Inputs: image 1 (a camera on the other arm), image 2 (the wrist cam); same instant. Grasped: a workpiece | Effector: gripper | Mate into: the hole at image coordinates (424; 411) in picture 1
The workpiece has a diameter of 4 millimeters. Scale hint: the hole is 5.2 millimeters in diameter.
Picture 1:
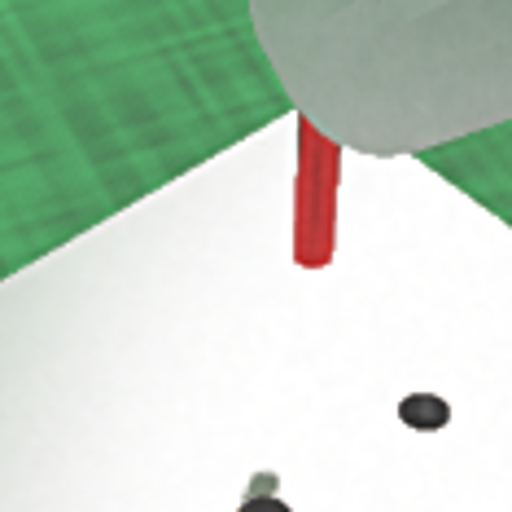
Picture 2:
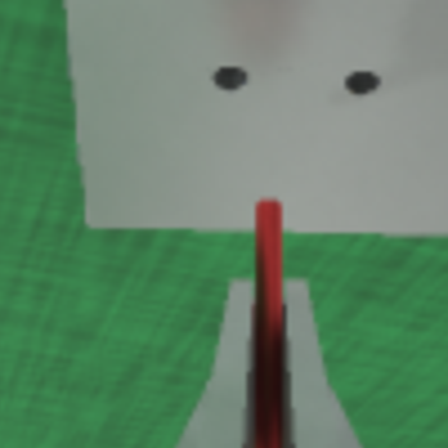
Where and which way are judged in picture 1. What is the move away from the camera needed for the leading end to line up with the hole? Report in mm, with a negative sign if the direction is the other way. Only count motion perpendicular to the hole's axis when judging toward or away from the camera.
-2.2

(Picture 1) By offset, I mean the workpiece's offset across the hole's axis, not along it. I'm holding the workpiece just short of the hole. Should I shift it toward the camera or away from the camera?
I should shift it toward the camera.
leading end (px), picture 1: x=313, y=255
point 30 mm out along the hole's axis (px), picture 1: x=462, y=159
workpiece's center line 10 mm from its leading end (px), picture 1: x=318, y=163
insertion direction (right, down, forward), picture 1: [0.03, 0.58, 0.81]
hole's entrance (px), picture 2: x=230, y=78
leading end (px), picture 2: x=268, y=205
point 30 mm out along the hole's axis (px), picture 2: x=230, y=244
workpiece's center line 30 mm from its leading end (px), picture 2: x=268, y=391
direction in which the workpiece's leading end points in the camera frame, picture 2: [0.00, -0.86, 0.51]
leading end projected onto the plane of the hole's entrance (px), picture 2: x=266, y=123
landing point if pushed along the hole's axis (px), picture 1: x=302, y=382

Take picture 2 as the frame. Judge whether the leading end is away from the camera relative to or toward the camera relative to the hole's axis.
away
